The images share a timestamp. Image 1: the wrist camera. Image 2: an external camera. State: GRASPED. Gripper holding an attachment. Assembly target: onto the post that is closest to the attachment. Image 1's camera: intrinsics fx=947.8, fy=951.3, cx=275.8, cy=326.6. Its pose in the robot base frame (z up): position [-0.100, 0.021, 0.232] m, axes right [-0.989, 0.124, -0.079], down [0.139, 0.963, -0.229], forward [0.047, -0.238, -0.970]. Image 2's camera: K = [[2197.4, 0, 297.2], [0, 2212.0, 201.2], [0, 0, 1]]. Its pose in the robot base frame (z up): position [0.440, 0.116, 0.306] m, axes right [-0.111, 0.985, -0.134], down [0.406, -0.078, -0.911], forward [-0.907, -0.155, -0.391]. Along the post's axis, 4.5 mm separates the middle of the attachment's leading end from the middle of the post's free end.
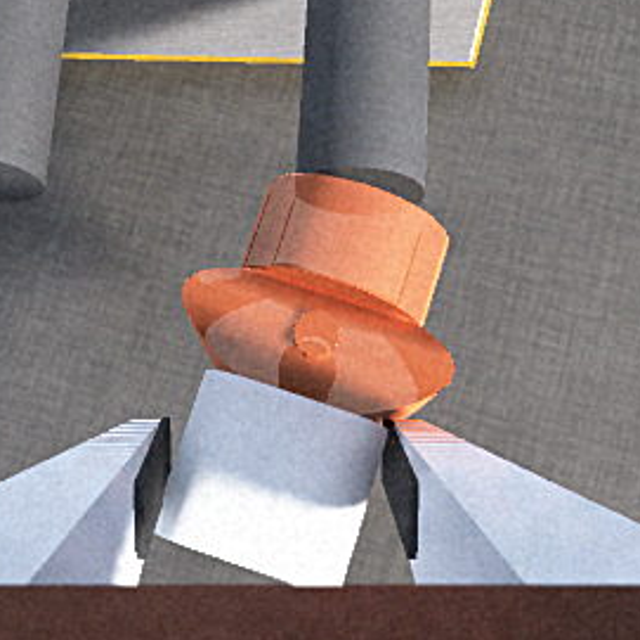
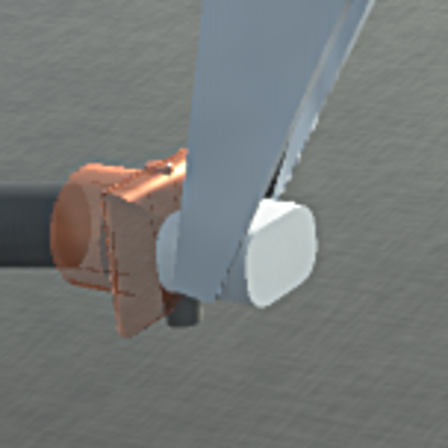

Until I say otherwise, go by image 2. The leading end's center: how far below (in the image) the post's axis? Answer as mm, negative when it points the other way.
0.0

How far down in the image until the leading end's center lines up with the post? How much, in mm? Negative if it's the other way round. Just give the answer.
0.0

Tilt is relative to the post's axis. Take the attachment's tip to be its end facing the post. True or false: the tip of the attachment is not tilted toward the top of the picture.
False

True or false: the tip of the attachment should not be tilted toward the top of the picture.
True

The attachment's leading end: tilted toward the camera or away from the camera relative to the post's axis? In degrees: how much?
away, 13°

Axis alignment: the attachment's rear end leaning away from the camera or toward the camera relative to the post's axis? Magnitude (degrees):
toward, 13°
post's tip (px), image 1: (359, 192)
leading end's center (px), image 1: (358, 215)
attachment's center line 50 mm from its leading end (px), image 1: (271, 477)
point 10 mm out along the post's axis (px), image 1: (356, 244)
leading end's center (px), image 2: (88, 225)
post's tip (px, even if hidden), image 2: (73, 225)
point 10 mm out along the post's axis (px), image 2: (106, 225)
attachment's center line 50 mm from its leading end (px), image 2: (235, 248)
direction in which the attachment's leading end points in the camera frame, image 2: [-0.84, -0.12, 0.53]
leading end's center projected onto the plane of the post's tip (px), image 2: (73, 225)
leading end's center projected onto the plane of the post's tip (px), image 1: (359, 192)
